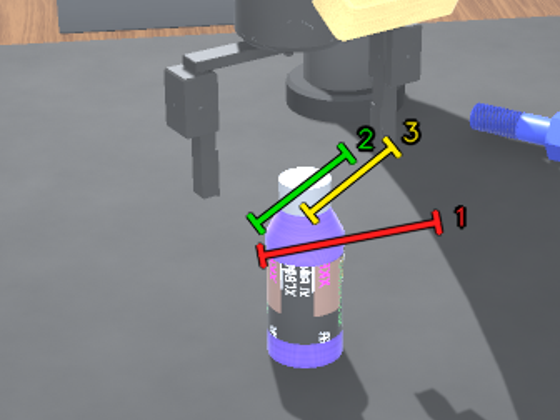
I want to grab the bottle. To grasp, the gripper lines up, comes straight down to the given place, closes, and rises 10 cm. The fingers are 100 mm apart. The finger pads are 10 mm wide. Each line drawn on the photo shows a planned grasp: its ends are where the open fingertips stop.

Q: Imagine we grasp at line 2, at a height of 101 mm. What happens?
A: It's held firmly, and lifts cleanly.
